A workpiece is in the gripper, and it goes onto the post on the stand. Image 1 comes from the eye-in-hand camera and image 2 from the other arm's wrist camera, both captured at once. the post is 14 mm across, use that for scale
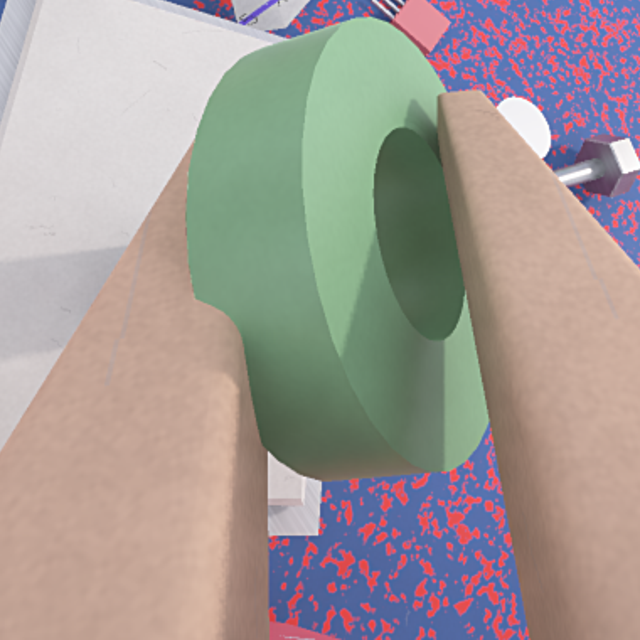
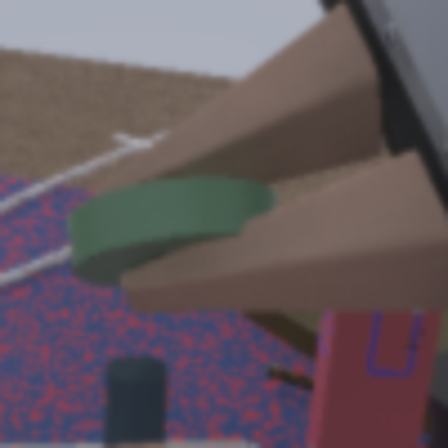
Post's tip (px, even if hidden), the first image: (228, 225)
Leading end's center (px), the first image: (327, 250)
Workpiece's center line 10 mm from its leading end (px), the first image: (412, 233)
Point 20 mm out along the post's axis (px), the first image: (286, 174)
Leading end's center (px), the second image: (177, 264)
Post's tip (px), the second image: (137, 368)
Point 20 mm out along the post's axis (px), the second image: (140, 281)
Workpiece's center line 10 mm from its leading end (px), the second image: (172, 217)
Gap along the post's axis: 21.9 mm
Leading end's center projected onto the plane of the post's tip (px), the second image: (172, 358)
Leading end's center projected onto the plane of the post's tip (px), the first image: (256, 294)
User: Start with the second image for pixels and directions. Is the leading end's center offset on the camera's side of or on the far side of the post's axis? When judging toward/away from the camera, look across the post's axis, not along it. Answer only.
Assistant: Far side
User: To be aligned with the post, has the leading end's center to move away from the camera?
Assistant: No
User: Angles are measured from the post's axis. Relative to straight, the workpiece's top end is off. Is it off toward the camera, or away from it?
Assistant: away
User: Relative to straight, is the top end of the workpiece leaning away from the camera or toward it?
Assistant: It leans 34 degrees away from the camera.
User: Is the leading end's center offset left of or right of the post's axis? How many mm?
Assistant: Right, 7.6 mm
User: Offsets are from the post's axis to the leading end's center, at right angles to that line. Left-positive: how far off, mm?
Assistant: -7.6 mm
